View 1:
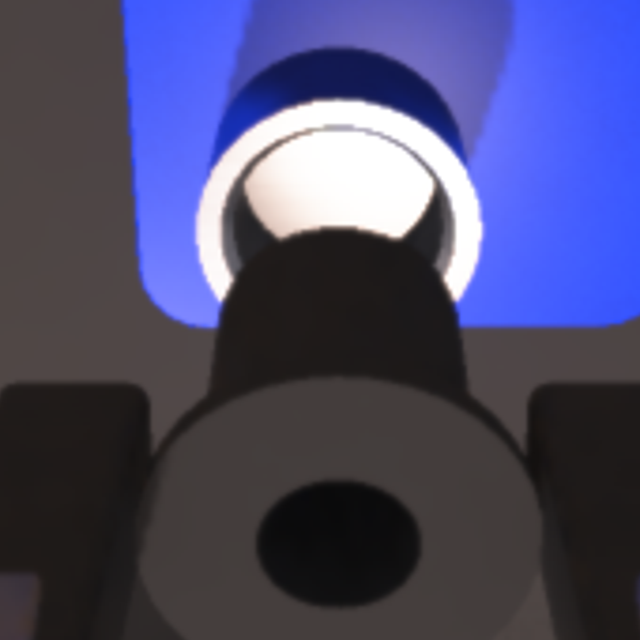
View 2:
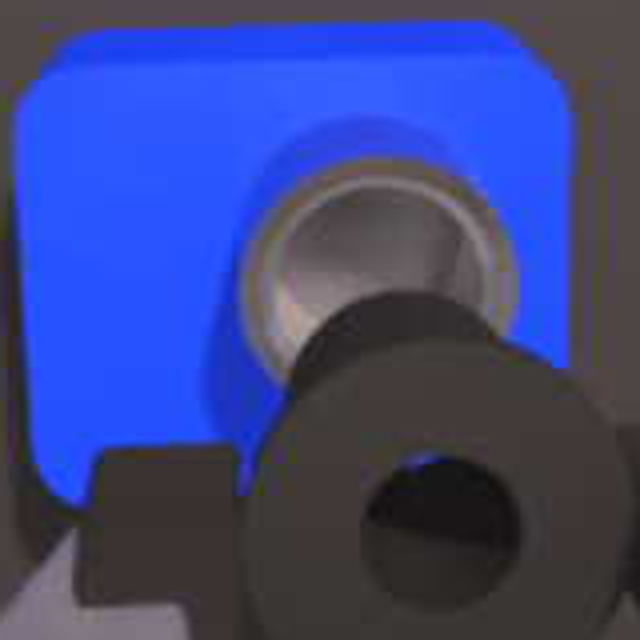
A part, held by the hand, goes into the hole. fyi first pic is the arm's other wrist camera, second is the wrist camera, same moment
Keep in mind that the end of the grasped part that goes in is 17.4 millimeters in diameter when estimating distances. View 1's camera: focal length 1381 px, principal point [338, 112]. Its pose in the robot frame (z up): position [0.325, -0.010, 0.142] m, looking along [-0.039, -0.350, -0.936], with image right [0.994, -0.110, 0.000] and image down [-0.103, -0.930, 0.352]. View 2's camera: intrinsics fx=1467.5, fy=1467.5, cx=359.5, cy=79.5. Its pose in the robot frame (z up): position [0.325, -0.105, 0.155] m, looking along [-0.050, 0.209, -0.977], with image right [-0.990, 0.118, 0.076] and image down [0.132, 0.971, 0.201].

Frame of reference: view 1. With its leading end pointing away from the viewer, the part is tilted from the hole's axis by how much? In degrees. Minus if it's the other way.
-4
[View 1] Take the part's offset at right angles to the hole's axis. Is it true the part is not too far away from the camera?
Yes
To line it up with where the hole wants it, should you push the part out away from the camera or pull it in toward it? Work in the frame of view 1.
Push out
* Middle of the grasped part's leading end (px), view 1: [338, 330]
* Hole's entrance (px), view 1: [338, 234]
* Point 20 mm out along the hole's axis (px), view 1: [338, 355]
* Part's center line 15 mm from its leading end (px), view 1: [338, 466]
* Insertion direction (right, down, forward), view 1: [0.00, -0.35, 0.94]
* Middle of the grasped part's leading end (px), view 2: [403, 404]
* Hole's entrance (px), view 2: [379, 291]
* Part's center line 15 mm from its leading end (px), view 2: [427, 486]
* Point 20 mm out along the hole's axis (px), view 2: [403, 385]
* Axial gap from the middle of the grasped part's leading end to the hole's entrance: 19.5 mm
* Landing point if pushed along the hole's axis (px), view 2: [379, 310]
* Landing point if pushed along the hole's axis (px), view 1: [338, 216]
